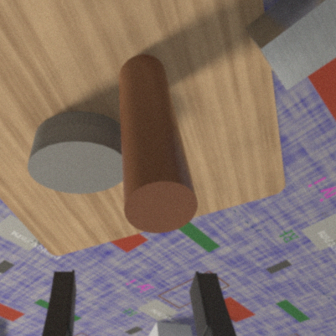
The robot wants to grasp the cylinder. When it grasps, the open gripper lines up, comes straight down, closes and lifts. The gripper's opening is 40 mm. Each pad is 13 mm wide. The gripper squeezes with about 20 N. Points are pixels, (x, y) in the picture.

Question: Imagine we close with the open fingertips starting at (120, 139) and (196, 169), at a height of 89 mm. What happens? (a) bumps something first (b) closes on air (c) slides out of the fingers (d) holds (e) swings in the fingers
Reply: d
